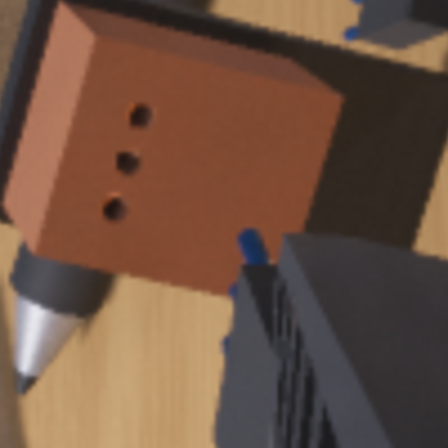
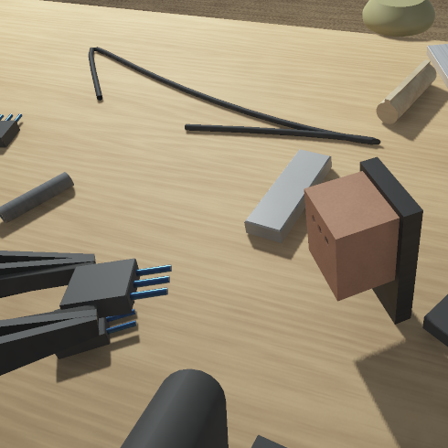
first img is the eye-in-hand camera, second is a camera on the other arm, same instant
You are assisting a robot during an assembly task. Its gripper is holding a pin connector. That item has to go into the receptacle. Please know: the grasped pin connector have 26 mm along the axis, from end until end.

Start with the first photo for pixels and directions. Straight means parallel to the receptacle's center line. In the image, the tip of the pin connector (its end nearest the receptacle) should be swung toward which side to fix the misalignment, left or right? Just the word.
left

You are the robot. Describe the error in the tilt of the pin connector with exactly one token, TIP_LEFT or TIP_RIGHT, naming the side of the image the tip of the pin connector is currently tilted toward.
TIP_RIGHT

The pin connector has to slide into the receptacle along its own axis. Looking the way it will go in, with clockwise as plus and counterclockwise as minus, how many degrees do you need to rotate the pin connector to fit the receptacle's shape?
+12°

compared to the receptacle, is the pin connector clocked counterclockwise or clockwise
counterclockwise

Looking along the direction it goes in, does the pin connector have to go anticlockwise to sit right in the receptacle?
No

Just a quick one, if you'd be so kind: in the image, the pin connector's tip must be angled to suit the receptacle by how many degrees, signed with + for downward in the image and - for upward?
+13°

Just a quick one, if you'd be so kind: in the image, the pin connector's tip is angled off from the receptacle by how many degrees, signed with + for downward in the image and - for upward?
-13°

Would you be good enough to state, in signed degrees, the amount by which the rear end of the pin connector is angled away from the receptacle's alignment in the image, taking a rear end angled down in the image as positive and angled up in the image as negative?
+13°
